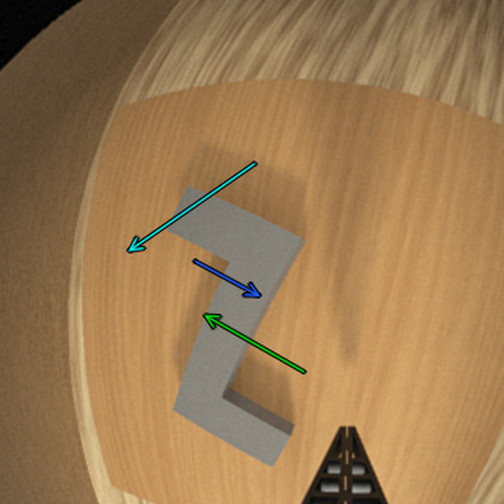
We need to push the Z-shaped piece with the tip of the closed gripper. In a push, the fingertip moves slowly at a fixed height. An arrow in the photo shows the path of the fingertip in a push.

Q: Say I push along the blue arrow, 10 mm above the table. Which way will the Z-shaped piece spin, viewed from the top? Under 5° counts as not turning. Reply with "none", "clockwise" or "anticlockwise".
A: clockwise
